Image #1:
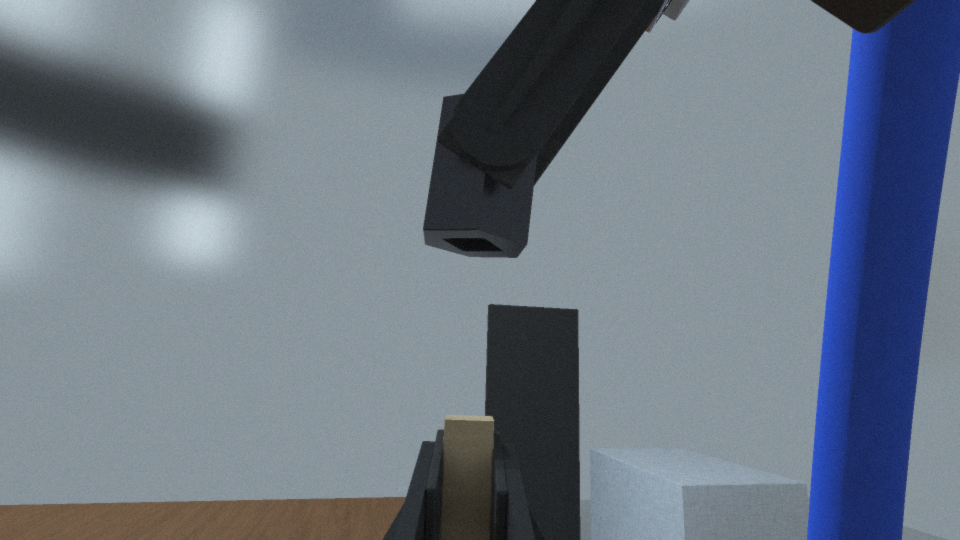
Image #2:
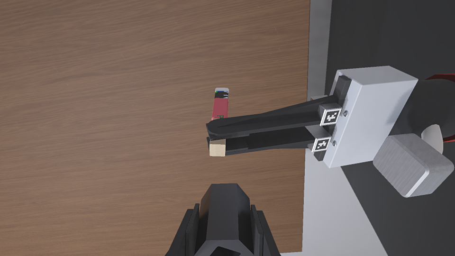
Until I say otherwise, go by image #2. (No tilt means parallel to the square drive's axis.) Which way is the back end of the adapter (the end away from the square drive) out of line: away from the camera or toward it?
Toward it
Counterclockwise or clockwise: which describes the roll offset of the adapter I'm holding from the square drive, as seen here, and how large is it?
Clockwise, 26.1°.
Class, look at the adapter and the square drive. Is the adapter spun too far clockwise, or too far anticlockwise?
clockwise
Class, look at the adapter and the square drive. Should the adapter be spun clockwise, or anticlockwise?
anticlockwise
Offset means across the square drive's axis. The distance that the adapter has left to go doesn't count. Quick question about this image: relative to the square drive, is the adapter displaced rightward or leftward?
It's displaced rightward.
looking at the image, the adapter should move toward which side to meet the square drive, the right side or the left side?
the left side
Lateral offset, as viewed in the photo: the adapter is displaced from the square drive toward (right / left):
Right
